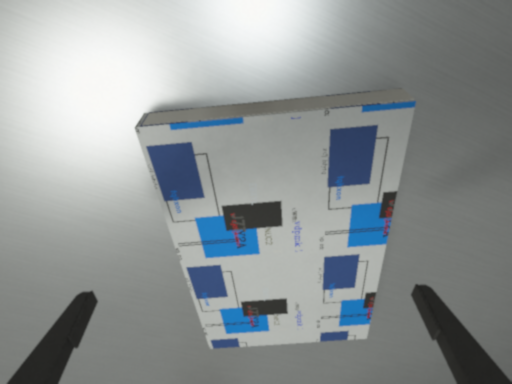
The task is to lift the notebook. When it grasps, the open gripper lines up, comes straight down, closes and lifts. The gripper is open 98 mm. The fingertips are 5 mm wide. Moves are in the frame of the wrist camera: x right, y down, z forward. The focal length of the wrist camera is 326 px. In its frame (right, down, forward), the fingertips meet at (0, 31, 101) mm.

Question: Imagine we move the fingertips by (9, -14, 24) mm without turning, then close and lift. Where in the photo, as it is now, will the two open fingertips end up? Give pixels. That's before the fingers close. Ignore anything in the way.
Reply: (150, 238) and (406, 233)

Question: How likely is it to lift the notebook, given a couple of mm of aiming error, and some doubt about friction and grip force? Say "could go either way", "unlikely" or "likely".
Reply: could go either way

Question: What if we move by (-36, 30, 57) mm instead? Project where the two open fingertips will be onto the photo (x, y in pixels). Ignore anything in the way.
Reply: (79, 320) and (282, 315)
